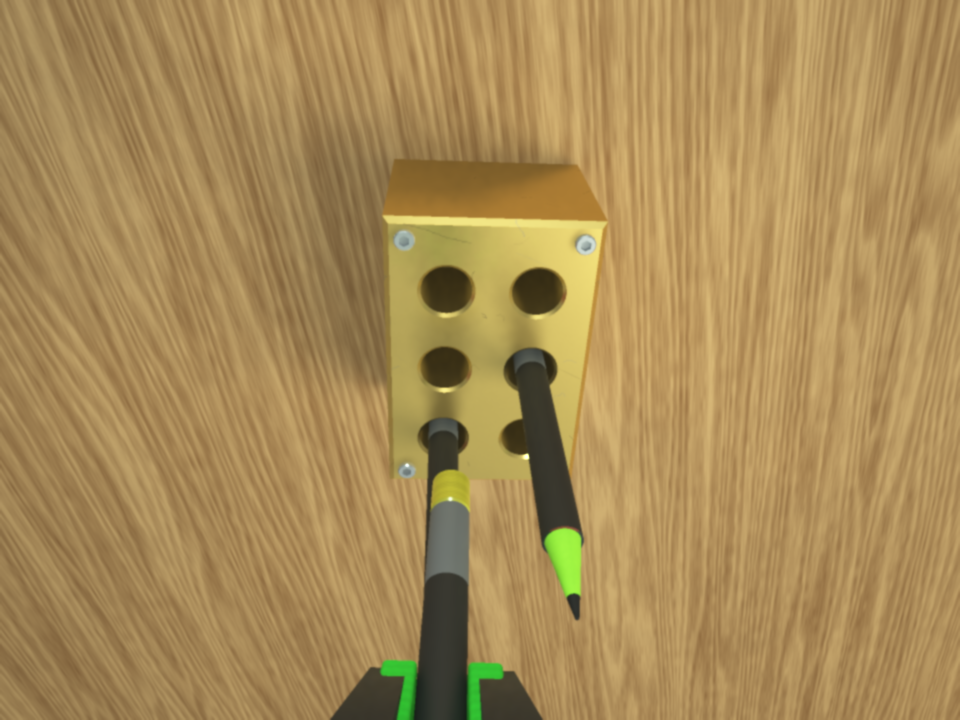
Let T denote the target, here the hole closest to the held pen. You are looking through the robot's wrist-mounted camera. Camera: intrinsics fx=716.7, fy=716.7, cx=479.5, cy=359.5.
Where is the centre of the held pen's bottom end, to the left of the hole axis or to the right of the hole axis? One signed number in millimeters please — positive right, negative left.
1.6
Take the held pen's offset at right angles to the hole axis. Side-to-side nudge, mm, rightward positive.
-1.6 mm
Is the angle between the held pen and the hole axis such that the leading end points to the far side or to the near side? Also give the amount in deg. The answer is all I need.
far side, 1°
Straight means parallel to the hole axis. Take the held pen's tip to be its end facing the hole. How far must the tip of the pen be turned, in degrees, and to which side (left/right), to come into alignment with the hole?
2 degrees, left
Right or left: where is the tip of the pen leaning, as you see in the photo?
right
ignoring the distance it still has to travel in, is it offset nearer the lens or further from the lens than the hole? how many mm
further from the lens, 5.2 mm
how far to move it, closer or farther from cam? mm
closer, 5.2 mm
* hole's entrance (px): [444, 369]
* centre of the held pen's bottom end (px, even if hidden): [451, 481]
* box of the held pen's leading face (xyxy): [437, 470, 465, 492]
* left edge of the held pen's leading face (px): [437, 481]
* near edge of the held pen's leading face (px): [451, 470]
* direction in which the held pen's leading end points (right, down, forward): [0.00, -0.51, 0.86]
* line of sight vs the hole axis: 32°
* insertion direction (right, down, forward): [-0.04, -0.52, 0.85]
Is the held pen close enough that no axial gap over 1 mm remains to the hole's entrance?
no
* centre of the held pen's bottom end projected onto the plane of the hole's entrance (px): [450, 385]
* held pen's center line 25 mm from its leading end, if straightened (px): [452, 562]
